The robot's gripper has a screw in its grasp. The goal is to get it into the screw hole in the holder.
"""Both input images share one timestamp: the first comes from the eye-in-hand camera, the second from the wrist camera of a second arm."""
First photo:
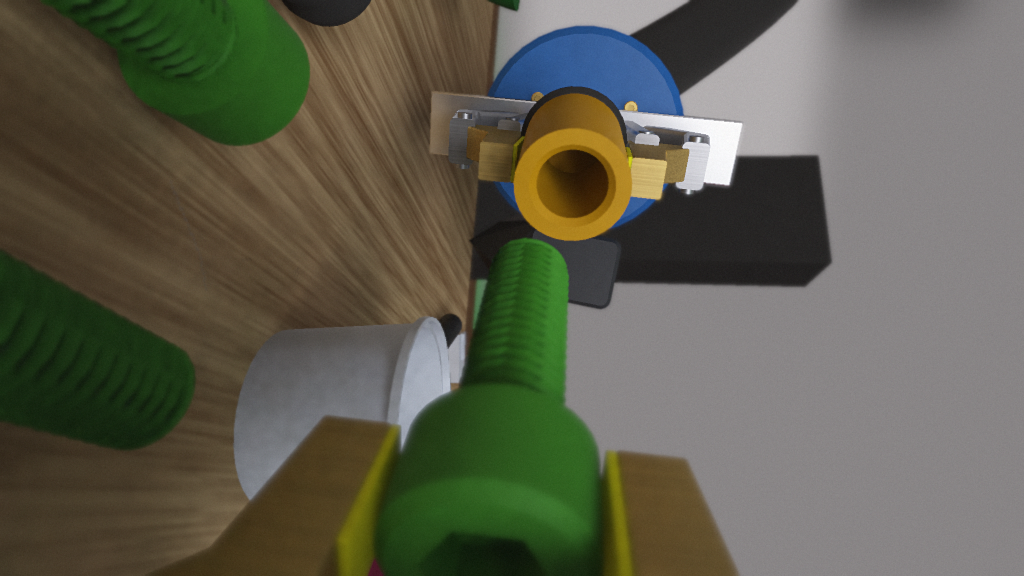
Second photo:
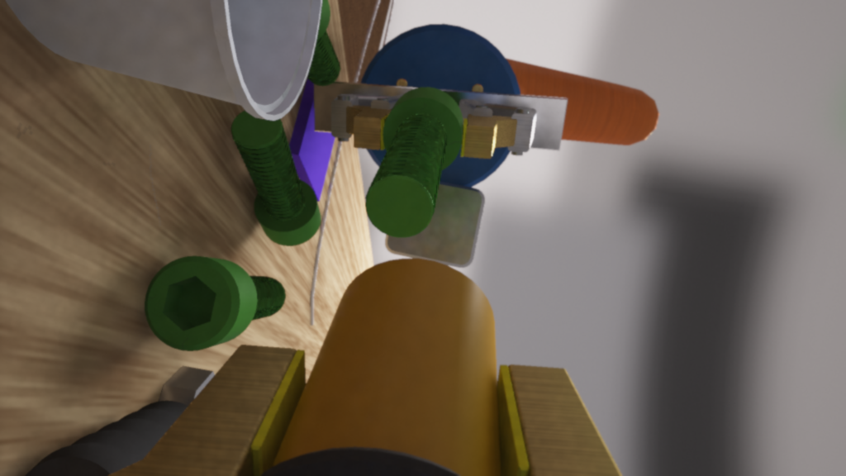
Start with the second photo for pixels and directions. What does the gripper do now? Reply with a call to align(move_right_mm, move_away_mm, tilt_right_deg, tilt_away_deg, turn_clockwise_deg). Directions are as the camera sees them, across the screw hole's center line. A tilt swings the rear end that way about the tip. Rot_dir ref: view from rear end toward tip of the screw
align(8.7, 6.4, 0, 0, 0)
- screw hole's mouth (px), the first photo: [572, 187]
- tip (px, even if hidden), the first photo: [529, 272]
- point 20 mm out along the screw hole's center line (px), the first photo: [571, 221]
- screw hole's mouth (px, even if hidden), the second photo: [415, 324]
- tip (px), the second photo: [398, 208]
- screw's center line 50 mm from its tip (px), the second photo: [421, 138]
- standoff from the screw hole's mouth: 29.4 mm
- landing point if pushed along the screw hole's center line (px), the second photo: [374, 284]
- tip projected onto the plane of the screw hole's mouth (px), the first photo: [537, 214]
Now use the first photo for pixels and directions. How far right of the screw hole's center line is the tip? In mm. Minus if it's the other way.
-7.7
